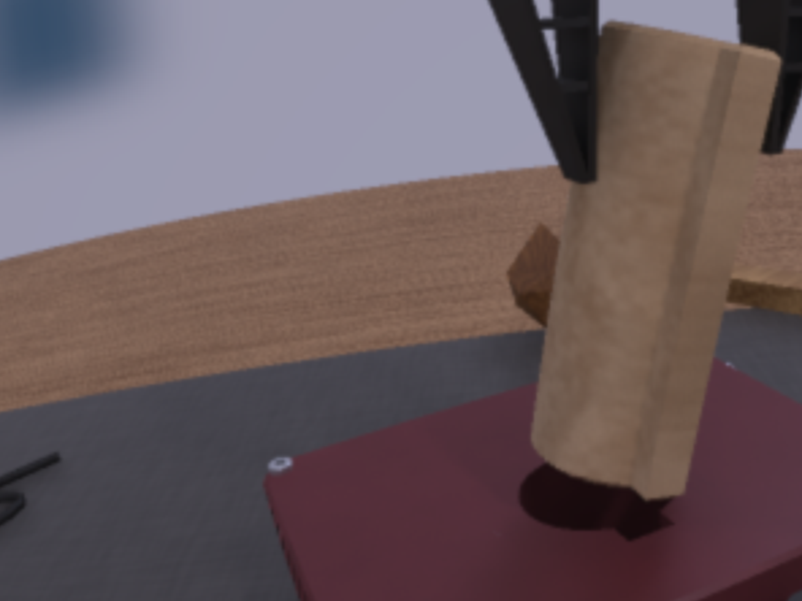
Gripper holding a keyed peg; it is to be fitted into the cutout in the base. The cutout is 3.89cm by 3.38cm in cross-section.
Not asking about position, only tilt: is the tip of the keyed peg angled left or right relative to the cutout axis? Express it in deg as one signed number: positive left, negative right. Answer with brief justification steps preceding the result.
Tip at (609, 451)
50 mm back along its center line: (656, 202)
If it were straight, that would be at (589, 202)
The difference has a component of 66.9 px right
At about 5.62 px/mm, that's 66.9 / 5.62 = 11.9 mm
Its tail end leans asin(11.9 / 50) = 14° that way, so its tip points left
Answer: 14
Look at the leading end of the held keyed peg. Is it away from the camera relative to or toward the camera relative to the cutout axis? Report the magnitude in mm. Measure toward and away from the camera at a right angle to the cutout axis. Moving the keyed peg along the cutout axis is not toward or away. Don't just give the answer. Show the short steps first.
Tip at (609, 451), cutout at (598, 486)
Gap along the axis ≈ 10.6 mm
Pushed straight in, it lands at (614, 497)
Its miss has a component of 12.8 px toward the camera
Scale that way ≈ 2.46 px/mm
Offset = 12.8 / 2.46 = 5.2 mm
Answer: Toward, 5.2 mm
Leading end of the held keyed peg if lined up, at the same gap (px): (593, 440)
